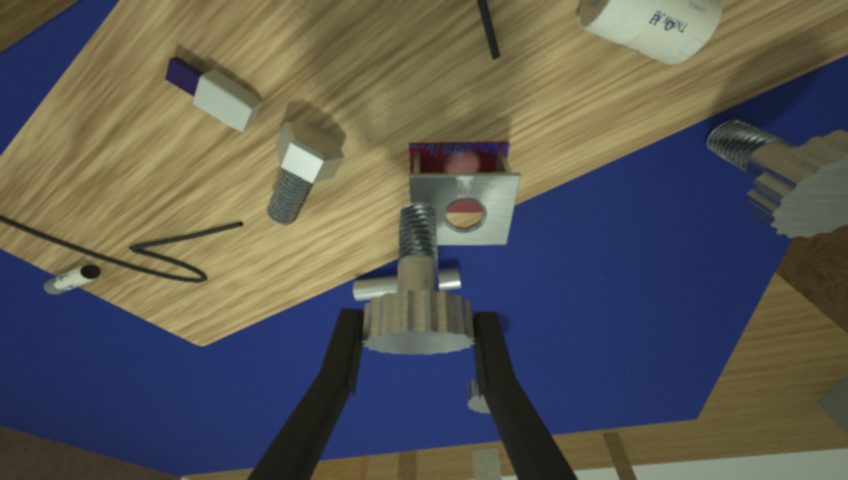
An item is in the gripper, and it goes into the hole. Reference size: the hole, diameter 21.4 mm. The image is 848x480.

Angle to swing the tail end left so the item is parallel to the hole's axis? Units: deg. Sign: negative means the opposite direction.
0

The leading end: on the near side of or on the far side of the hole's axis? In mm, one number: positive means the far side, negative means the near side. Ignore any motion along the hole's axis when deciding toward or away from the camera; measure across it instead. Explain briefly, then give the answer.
Leading end at (417, 212), hole at (465, 216)
Gap along the axis ≈ 9.6 mm
Pushed straight in, it lands at (418, 202)
Its miss has a component of 17.2 px to the near side
Scale that way ≈ 1.44 px/mm
Offset = 17.2 / 1.44 = 11.9 mm
=> -11.9

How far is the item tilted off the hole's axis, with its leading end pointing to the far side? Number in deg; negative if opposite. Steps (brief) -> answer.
Leading end at (417, 212)
50 mm back along its center line: (418, 302)
If it were straight, that would be at (415, 282)
The difference has a component of 24.8 px to the far side
At about 1.5 px/mm, that's 24.8 / 1.5 = 16.5 mm
Its tail end leans asin(16.5 / 50) = 19° that way, so its leading end points to the near side
=> -19
